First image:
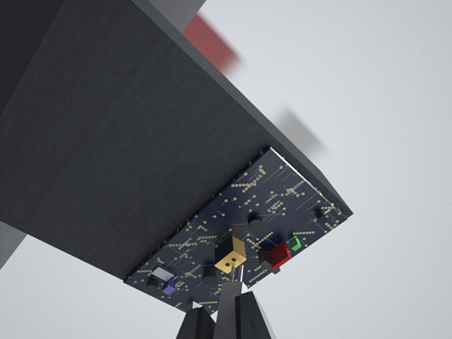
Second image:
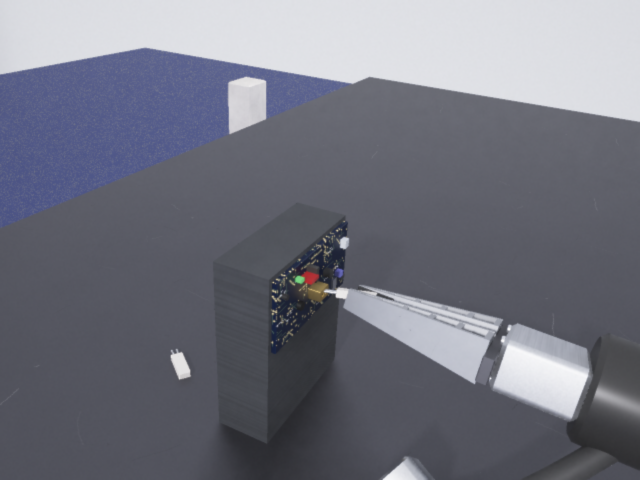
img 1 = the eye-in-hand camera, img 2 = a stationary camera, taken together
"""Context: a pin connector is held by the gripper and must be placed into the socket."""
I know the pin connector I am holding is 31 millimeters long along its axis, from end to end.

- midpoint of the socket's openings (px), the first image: [230, 262]
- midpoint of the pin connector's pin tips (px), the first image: [237, 265]
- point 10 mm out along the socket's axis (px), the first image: [232, 285]
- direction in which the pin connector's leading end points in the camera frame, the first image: [0.16, -0.66, 0.73]
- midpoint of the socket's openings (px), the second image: [324, 293]
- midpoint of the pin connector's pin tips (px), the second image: [324, 290]
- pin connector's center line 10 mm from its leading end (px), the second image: [341, 292]
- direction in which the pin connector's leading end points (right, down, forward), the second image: [-0.98, -0.12, 0.13]
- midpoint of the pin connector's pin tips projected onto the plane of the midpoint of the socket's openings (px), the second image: [323, 290]
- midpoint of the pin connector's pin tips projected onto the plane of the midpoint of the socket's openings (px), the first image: [237, 264]
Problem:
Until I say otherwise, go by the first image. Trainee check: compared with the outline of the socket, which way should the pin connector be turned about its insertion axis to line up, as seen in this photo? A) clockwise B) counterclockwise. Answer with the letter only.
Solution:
B
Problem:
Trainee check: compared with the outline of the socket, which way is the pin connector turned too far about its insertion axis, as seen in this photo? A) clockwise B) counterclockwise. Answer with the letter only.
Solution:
A
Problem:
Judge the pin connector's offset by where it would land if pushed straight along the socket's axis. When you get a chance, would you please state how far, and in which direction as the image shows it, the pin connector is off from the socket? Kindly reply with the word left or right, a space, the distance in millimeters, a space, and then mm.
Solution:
right 3 mm
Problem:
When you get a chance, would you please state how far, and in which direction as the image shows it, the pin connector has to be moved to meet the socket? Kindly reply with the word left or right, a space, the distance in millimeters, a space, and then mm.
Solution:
left 3 mm
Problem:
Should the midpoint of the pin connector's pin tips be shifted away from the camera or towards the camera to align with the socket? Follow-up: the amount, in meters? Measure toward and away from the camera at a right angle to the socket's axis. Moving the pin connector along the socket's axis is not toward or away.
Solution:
towards, 0.001 m
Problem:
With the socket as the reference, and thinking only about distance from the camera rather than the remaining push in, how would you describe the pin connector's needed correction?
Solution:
Closer to the camera
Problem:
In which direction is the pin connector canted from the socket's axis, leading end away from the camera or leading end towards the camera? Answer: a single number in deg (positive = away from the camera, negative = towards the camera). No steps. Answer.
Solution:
-12
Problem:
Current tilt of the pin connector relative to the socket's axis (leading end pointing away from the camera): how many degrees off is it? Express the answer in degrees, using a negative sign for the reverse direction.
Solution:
-12
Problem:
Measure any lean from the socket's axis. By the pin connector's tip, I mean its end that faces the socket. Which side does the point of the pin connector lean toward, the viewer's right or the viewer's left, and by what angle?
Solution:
The viewer's right, 13°
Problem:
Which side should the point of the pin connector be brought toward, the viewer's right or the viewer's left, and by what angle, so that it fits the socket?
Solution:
The viewer's left, 13°
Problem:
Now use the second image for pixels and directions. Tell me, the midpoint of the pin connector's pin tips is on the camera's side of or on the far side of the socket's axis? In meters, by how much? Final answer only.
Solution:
camera's side, 0.002 m
